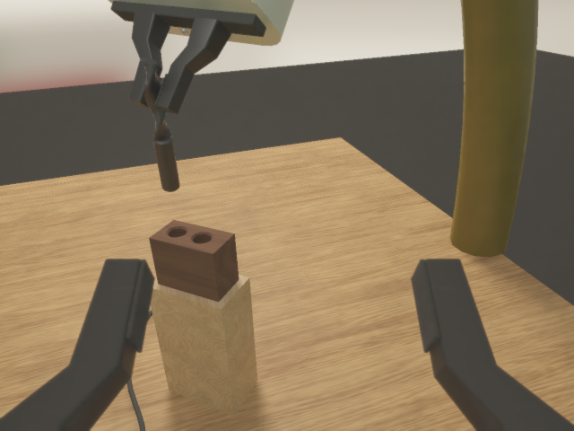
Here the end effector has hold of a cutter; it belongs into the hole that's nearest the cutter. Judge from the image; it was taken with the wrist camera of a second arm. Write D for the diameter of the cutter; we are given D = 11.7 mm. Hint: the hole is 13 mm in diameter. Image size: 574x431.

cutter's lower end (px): (171, 187)
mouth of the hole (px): (177, 231)
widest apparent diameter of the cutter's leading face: 15 px
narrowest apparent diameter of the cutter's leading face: 9 px
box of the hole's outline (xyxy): [167, 227, 186, 236]
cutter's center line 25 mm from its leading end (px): (165, 156)
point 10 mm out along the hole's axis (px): (175, 219)
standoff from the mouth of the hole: 37.6 mm
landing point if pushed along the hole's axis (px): (179, 236)

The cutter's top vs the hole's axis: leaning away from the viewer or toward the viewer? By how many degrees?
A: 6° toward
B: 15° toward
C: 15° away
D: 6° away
B

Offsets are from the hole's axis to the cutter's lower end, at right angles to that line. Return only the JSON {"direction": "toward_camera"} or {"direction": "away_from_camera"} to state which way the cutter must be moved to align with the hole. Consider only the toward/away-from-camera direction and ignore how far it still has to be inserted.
{"direction": "away_from_camera"}

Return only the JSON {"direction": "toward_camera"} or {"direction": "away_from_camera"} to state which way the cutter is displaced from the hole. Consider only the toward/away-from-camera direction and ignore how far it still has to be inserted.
{"direction": "toward_camera"}
